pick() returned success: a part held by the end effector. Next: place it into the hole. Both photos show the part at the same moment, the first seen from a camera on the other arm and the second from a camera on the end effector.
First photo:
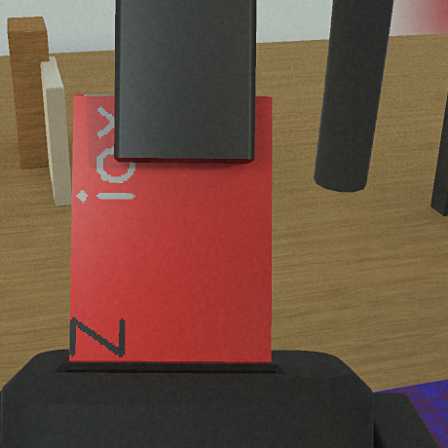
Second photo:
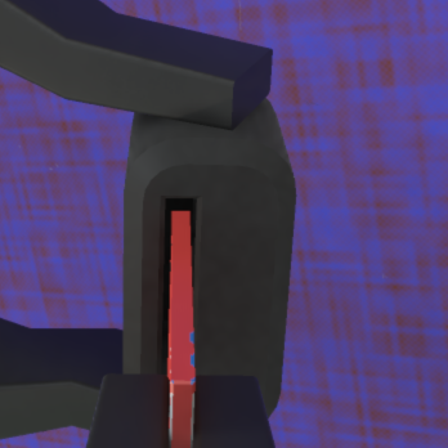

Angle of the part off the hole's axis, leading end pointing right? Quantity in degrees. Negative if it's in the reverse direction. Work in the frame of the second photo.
0

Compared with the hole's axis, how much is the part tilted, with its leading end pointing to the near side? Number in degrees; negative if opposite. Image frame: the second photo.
0
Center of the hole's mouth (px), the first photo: (170, 368)
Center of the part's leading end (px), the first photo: (170, 361)
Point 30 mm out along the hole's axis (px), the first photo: (172, 119)
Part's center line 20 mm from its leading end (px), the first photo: (172, 194)
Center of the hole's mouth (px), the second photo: (178, 292)
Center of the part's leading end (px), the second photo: (178, 296)
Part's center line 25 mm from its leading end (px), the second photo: (179, 437)
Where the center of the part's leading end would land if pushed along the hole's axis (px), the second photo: (178, 292)
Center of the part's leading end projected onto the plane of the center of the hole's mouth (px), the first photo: (170, 368)
